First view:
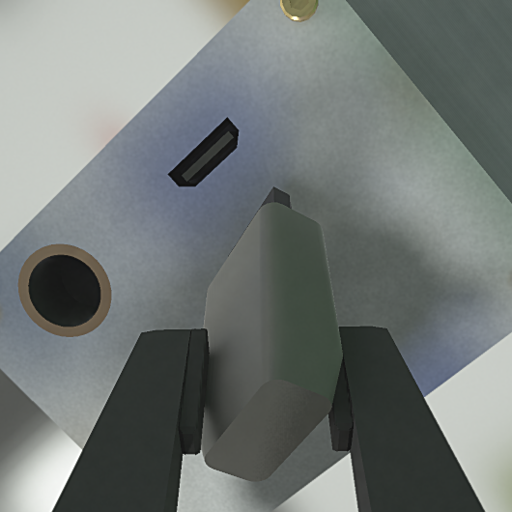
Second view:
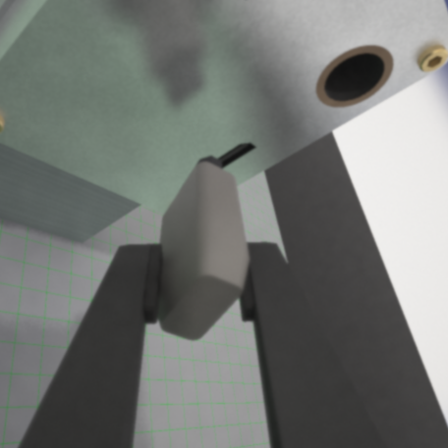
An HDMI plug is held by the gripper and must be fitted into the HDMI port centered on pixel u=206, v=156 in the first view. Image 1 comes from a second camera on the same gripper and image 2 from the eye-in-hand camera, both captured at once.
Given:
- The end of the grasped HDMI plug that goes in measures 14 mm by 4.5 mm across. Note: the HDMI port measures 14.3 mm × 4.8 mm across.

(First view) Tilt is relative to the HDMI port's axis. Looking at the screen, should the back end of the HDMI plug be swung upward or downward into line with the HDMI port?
upward
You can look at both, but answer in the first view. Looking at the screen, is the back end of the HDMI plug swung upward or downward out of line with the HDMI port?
downward
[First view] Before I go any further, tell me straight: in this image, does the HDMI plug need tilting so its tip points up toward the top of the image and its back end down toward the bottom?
No
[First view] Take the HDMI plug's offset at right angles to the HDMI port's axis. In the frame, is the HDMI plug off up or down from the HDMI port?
down
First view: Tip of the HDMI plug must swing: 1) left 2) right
2
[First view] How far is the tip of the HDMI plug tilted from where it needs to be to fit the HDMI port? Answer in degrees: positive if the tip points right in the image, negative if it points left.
-6°
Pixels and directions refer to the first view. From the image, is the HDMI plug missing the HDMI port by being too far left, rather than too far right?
No
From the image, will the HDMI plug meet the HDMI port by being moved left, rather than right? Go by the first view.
Yes
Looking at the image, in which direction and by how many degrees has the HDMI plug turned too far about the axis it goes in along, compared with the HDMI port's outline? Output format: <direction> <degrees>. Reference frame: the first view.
counterclockwise 17
